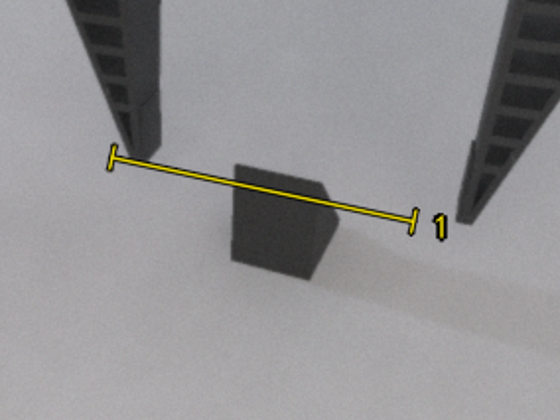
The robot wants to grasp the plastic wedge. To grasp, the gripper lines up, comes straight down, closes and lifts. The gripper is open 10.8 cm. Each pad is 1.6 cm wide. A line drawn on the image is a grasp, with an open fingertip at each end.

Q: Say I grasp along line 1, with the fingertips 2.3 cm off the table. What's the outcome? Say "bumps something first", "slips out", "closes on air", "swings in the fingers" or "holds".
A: holds
